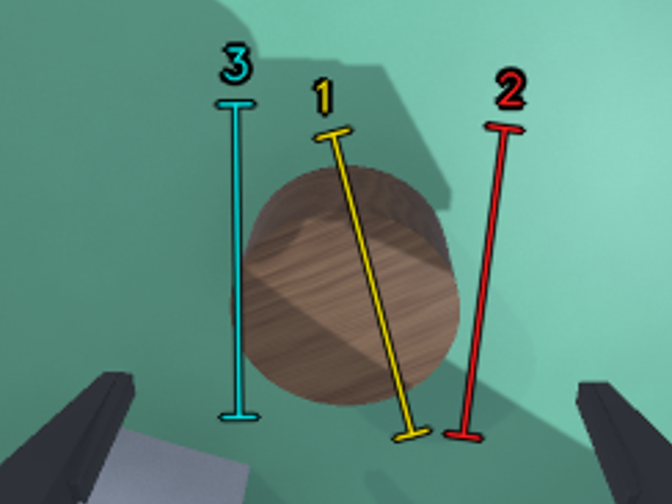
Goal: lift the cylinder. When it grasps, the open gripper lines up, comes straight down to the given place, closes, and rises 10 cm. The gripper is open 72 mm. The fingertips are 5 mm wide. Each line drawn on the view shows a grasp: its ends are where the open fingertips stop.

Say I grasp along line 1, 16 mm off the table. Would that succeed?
Yes.
